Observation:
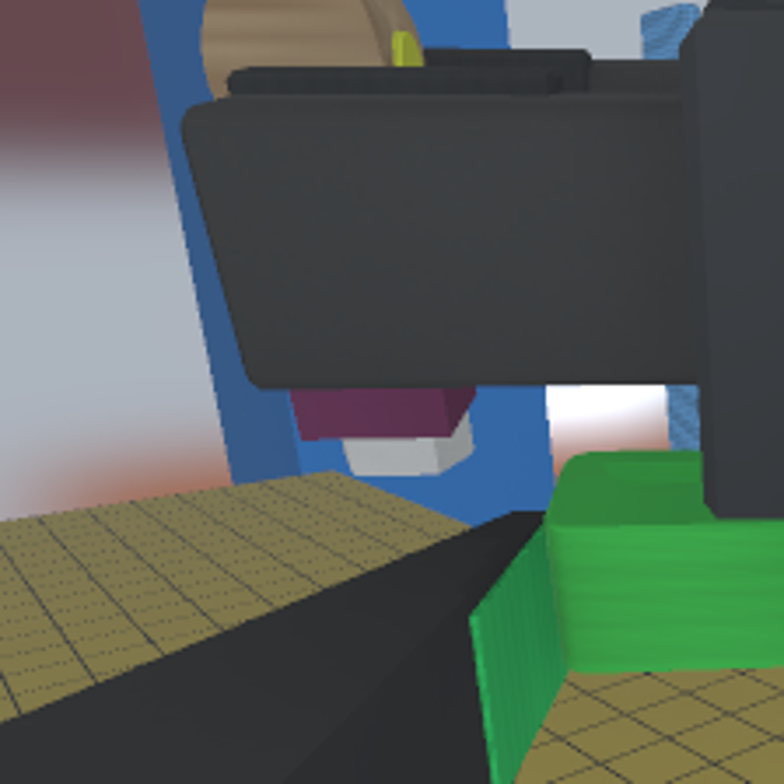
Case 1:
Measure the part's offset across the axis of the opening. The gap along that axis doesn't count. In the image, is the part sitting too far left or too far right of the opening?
Left
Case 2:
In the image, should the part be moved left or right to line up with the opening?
Right
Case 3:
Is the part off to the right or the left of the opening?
It's off to the left.
